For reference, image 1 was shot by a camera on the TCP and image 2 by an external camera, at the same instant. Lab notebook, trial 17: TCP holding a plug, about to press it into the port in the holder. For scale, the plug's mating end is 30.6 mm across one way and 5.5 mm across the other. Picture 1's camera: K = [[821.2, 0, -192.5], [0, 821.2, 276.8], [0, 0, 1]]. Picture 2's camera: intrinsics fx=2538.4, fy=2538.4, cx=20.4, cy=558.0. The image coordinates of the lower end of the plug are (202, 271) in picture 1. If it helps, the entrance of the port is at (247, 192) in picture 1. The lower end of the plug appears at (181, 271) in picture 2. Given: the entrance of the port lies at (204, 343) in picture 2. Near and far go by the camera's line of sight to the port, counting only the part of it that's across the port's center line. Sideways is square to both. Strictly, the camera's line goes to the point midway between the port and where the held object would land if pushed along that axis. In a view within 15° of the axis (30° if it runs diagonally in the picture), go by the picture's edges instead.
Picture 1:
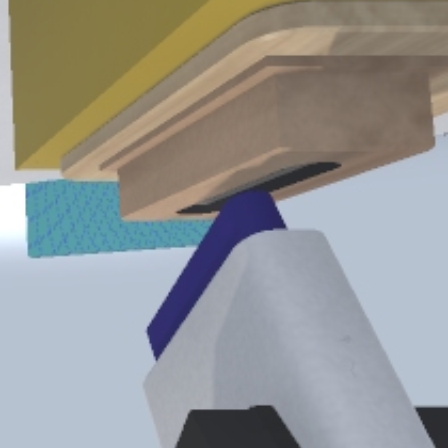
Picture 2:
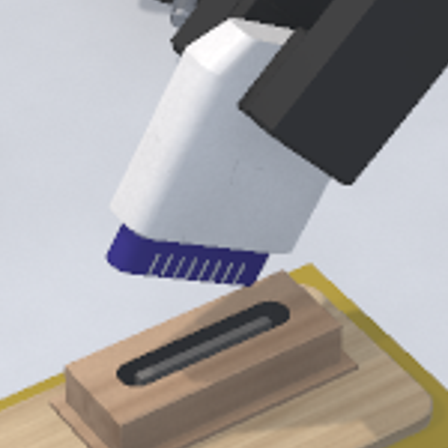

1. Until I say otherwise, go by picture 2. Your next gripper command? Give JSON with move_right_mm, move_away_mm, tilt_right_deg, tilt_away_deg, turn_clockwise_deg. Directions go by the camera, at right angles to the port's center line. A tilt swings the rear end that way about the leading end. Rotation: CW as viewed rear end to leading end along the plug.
{"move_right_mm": 3.7, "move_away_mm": -5.3, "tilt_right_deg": -25, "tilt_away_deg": -18, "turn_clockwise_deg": 0}
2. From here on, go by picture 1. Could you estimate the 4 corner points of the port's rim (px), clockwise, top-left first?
(168, 214), (296, 163), (352, 162), (210, 214)
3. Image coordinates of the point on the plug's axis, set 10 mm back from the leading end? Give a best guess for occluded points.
(228, 338)
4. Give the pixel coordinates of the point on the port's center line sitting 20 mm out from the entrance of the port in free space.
(258, 349)
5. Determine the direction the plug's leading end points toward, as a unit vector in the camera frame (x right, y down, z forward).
[-0.02, -0.80, 0.60]
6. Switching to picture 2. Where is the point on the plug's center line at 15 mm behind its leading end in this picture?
(223, 188)
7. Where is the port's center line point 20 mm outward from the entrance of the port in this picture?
(205, 244)
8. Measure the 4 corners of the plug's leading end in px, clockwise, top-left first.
(100, 254), (238, 269), (258, 288), (119, 273)
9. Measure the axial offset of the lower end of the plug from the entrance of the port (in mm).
10.1
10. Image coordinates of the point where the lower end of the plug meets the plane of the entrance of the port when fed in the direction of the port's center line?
(180, 320)
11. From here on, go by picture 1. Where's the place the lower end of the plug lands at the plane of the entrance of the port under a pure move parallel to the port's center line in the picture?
(197, 192)
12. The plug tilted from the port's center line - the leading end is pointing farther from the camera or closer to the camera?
farther
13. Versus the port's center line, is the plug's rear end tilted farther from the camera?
no
